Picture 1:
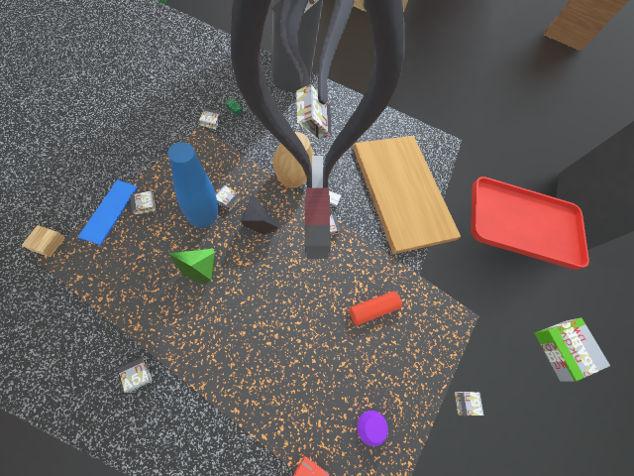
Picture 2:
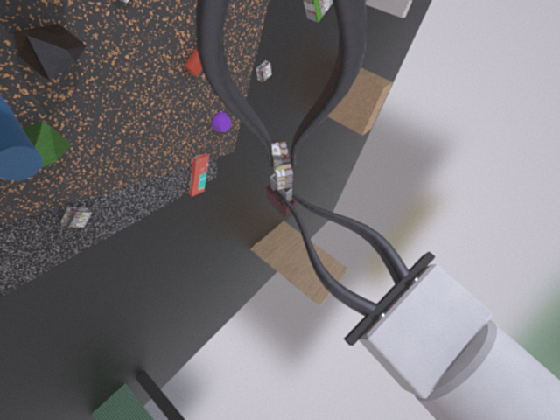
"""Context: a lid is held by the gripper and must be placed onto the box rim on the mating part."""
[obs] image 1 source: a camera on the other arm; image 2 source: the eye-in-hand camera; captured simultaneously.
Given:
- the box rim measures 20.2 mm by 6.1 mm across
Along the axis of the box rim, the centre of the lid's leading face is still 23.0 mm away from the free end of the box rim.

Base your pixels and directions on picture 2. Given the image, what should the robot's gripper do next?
Tilt the lid's rear end 2.6 degrees to the far side, pivoting on its leading end. Turn it 30.6 degrees counterclockwise, as seen from its rear end. Move the lid 2.7 mm to the far side. Then slide it straight on.

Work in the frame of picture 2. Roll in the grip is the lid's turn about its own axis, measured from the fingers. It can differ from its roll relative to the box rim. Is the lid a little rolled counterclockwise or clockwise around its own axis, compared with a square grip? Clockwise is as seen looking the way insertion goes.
Counterclockwise
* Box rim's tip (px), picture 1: [317, 164]
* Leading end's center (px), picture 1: [315, 129]
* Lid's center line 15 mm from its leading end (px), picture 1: [314, 109]
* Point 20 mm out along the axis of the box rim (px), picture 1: [317, 135]
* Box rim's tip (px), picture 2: [281, 183]
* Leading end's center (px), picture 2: [281, 173]
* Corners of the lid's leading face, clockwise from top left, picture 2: [271, 159], [285, 157], [291, 187], [277, 189]
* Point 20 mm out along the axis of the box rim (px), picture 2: [281, 171]
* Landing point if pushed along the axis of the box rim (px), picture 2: [281, 186]
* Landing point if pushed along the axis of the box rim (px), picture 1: [315, 162]

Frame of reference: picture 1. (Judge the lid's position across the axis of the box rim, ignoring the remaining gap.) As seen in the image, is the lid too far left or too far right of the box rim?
Too far left
